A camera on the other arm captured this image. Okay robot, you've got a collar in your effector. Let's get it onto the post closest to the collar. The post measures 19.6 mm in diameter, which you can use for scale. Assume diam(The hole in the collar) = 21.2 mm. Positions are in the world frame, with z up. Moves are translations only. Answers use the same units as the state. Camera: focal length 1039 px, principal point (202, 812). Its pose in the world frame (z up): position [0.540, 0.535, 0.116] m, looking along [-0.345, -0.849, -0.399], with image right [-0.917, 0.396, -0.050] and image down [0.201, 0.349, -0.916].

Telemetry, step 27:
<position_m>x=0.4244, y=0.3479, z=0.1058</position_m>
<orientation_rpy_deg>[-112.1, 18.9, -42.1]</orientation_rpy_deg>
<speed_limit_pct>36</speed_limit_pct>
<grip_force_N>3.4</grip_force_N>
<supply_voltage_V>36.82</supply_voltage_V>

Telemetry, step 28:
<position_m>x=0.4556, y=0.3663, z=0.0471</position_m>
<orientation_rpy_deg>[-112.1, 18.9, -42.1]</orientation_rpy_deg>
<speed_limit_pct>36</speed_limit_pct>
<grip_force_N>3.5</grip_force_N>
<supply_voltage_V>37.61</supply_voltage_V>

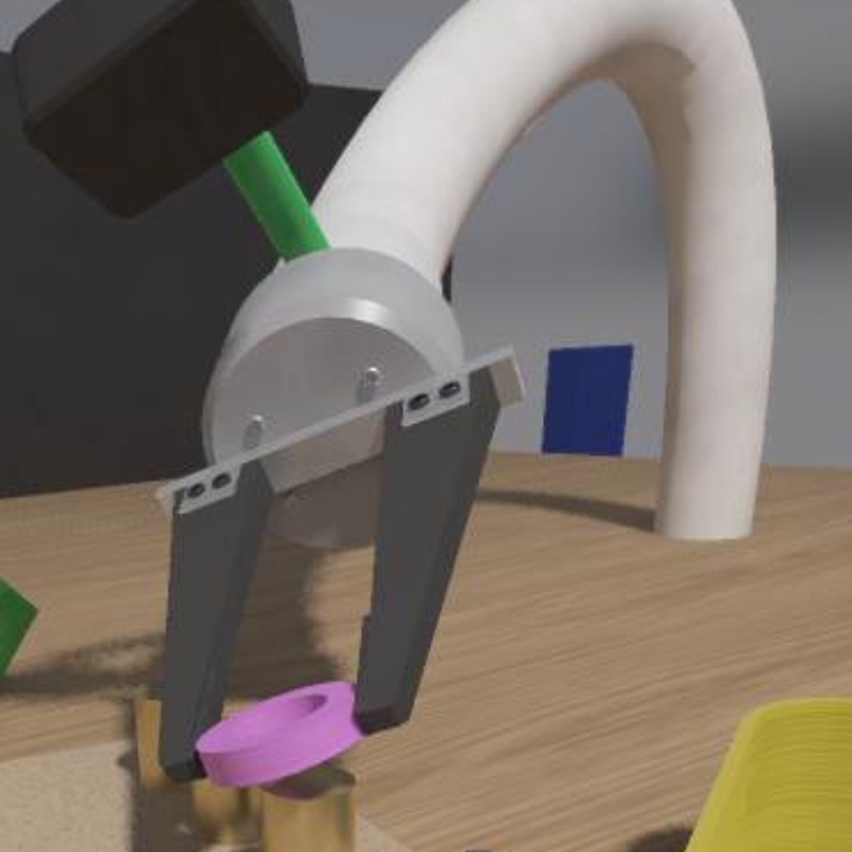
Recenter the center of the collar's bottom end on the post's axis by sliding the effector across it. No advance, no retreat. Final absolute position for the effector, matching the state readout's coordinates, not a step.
x=0.4515, y=0.3661, z=0.0471
